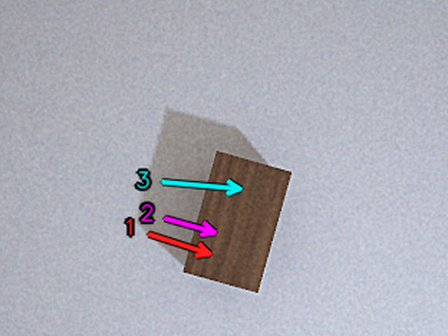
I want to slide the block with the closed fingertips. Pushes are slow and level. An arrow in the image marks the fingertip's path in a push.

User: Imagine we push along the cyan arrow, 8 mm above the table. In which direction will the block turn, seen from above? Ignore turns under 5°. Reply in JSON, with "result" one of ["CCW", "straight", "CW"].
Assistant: {"result": "CW"}
